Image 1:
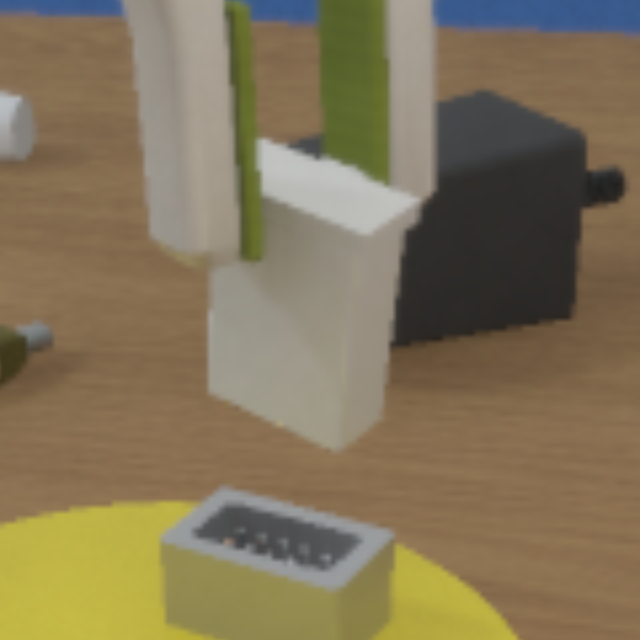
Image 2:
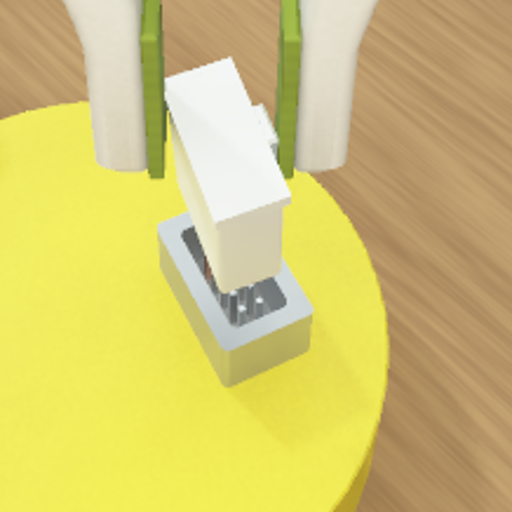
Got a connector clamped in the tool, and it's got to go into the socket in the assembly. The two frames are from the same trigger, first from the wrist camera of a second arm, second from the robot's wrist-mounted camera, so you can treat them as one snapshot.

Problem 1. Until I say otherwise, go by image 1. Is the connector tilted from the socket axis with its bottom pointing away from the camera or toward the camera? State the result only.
away
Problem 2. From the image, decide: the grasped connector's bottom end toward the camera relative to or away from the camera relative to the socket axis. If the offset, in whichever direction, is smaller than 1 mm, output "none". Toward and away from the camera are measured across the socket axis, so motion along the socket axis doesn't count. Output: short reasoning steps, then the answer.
Image 1: bottom at [293, 405], socket at [276, 536]
Image 2: bottom at [228, 225], socket at [233, 267]
Let g be the gap along the axis, d the offset away from image 1's camera, and s the offset to the right in image 1
s ≈ 1.8 mm
In image 1 it looks 12.1 mm out along the axis: 0.87 g + 0.5 d = 12.1
In image 2 it looks -0.5 mm across the axis (right is positive): 0.55 d + 0.84 s = -0.5
Solving: g = 16.0 mm, d = -3.7 mm
=> toward
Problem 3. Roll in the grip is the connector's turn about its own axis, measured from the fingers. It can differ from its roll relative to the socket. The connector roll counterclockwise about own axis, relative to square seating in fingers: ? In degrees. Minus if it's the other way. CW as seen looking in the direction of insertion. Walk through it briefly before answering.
Across its bottom, its midline runs from [227, 375] to [361, 437]
Square in the fingers, that would run from [248, 365] to [340, 448]
So it's rolled about 20° counterclockwise
=> 20
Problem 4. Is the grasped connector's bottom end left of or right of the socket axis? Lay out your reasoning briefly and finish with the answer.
Bottom at [293, 405], socket at [276, 536]
Gap along the axis ≈ 16.1 mm
Pushed straight in, it lands at [295, 554]
Its miss has a component of 18.5 px right
Scale that way ≈ 10.02 px/mm
Offset = 18.5 / 10.02 = 1.8 mm
=> right
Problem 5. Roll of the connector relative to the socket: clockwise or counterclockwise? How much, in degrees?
clockwise, 6°
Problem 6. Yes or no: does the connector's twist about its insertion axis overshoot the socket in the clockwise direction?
Yes
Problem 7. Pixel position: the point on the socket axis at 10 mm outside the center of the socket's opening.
[274, 446]
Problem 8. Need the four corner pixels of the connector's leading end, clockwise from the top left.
[203, 392], [251, 358], [384, 419], [337, 456]
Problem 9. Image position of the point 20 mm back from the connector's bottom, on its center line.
[308, 210]
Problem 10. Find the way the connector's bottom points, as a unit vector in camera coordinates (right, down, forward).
[-0.03, 0.72, 0.69]
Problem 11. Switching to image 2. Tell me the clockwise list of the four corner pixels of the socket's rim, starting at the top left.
[178, 232], [233, 209], [289, 304], [232, 329]
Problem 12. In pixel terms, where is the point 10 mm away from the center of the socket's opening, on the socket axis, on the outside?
[232, 224]
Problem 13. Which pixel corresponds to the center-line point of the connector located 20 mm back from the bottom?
[223, 147]
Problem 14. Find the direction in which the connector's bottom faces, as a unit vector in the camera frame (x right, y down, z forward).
[0.03, 0.49, 0.87]
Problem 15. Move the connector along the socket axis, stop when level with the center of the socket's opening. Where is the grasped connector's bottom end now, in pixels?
[229, 295]
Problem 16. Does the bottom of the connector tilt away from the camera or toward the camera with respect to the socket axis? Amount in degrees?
away, 10°
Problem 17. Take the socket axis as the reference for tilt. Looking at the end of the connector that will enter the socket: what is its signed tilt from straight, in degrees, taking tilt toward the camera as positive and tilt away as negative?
-10°
